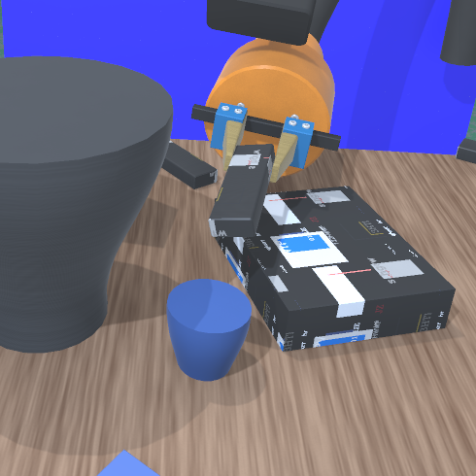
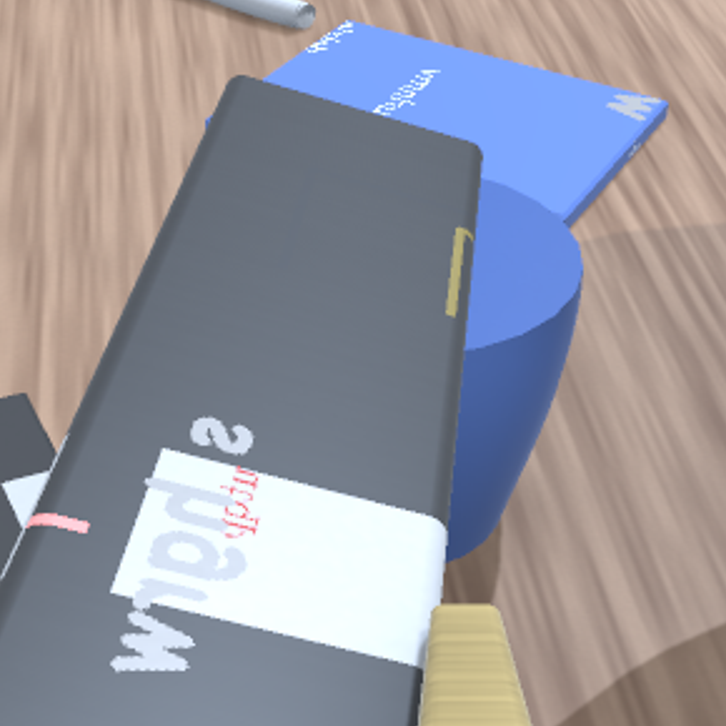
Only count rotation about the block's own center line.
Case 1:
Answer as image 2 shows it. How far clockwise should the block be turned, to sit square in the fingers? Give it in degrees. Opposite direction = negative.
-17.7
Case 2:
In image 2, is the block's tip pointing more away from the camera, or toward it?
away
